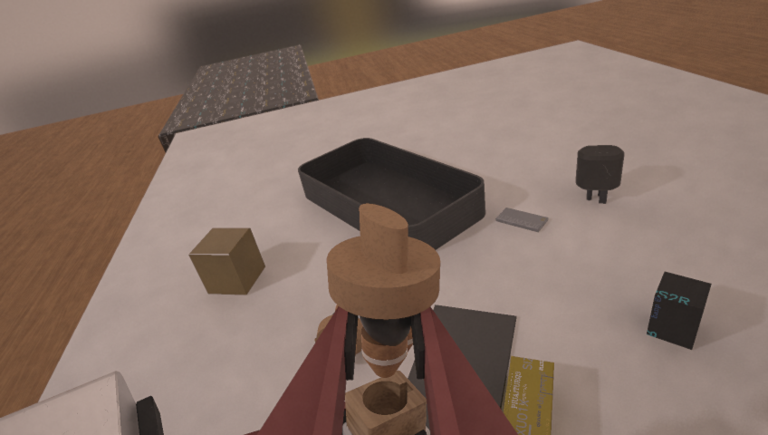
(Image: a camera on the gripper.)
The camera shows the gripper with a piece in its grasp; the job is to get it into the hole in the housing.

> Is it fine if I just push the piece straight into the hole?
Yes. It's lined up and straight, so push it straight in.

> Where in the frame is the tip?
(385, 370)

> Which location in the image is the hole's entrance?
(385, 397)

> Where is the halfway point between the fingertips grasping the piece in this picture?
(383, 292)

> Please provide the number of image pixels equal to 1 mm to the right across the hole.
3.0

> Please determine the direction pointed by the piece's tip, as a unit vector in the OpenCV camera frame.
[0.01, 0.93, 0.38]

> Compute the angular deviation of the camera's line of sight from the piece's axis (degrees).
49

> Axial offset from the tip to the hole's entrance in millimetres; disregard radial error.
11.3 mm

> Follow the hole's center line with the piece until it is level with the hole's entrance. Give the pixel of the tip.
(385, 397)

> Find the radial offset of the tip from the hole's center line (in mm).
0.2

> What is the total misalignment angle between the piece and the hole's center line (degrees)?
0
